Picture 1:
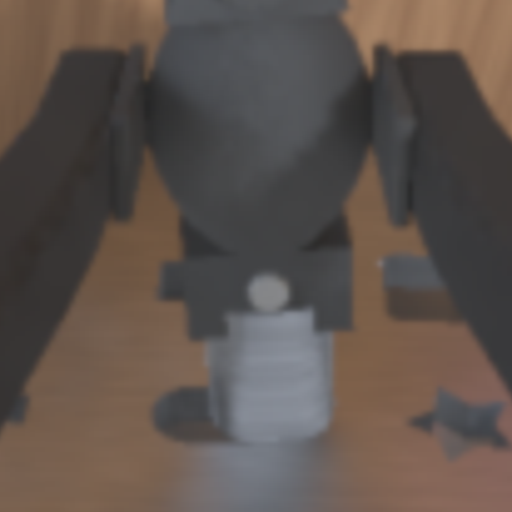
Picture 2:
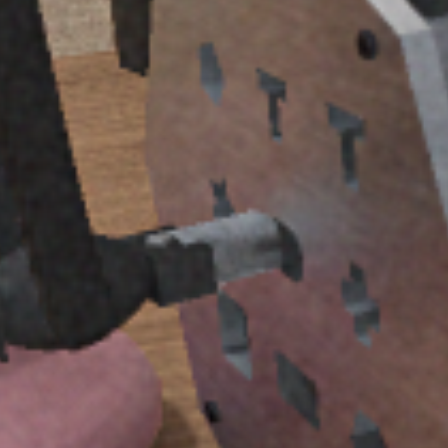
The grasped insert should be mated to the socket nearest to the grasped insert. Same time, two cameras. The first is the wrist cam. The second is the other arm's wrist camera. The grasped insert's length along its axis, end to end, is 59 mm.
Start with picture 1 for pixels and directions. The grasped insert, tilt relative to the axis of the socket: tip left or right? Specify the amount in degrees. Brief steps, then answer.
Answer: Tip at (272, 413)
30 mm back along its center line: (260, 157)
If it were straight, that would be at (277, 156)
The difference has a component of 17.3 px left
At about 11.21 px/mm, that's 17.3 / 11.21 = 1.5 mm
Its tail end leans asin(1.5 / 30) = 3° that way, so its tip points right
=> right, 3 deg
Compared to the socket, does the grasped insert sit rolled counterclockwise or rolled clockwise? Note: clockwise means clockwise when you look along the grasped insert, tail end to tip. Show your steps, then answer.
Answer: Across its tip, its midline runs from (215, 417) to (330, 410)
Matched to the socket, that would run from (215, 413) to (330, 413)
So it's rolled about 5° counterclockwise
=> counterclockwise
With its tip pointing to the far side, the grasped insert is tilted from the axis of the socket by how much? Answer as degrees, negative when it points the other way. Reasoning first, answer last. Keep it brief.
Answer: If it were straight, the grasped insert would be seen about 49° from end-on
It's seen about 48° from end-on
Its tail end leans 49 - 48 = 1° to the near side, so its tip points to the far side
=> 1
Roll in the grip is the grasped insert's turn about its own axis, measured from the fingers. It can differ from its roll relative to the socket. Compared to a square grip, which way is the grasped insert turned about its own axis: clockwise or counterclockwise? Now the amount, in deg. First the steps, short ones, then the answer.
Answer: Across its tip, its midline runs from (215, 417) to (330, 410)
Square in the fingers, that would run from (215, 414) to (330, 412)
So it's rolled about 3° counterclockwise
=> counterclockwise, 3 deg
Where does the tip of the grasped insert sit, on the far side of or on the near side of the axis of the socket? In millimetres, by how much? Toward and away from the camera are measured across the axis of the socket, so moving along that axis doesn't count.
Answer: near side, 0.2 mm
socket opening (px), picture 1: (213, 414)
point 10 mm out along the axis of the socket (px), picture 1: (212, 336)
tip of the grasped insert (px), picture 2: (266, 239)
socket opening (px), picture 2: (285, 250)
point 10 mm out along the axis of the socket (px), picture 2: (226, 264)
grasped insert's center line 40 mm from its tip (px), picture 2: (27, 300)
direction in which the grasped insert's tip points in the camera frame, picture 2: [0.90, -0.13, 0.42]
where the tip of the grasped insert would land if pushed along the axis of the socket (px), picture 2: (269, 238)
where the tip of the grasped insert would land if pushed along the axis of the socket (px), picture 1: (272, 417)
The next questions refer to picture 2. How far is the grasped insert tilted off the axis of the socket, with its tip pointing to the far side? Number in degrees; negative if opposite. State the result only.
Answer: 3
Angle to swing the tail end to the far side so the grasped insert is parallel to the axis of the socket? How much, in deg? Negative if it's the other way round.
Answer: 3
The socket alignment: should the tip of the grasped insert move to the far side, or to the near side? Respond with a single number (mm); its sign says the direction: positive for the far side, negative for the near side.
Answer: -5.6
